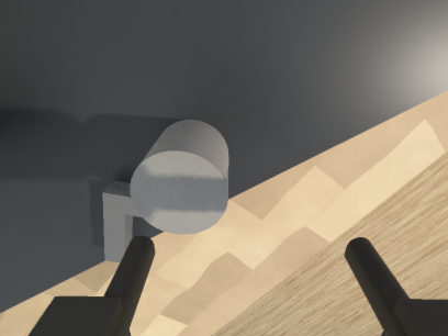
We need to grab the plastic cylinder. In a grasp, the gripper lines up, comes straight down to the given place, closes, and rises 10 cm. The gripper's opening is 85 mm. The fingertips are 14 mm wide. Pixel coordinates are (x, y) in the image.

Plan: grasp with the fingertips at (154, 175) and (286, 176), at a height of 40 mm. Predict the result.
A finger hits the plastic cylinder on the way in.
